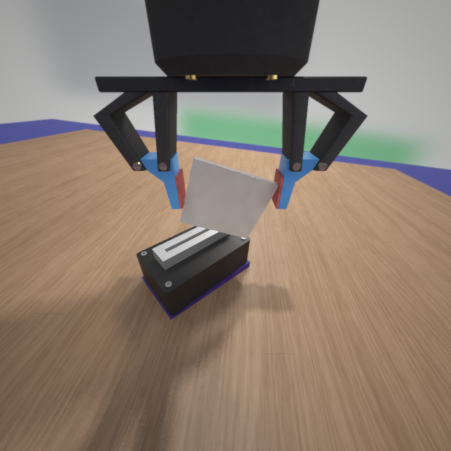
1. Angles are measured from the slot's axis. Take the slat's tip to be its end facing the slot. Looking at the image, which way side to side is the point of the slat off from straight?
Left
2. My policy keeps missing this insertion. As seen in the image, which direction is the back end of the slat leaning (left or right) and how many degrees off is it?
Right, 15 degrees
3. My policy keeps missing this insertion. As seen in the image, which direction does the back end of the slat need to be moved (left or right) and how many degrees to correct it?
Left, 15 degrees
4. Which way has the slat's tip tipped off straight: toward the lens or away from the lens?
Away from the lens, by 9°.
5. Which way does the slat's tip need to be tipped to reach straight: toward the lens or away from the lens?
Toward the lens, by 9°.
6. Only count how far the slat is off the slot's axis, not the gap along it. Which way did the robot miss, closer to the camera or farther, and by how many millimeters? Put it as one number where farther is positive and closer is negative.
-7.9 mm
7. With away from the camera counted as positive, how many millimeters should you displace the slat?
7.9 mm
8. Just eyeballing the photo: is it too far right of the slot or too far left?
It's too far right.
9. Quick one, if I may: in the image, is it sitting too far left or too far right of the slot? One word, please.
right
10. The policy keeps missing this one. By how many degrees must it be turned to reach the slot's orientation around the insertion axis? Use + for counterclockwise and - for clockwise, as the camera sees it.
43°
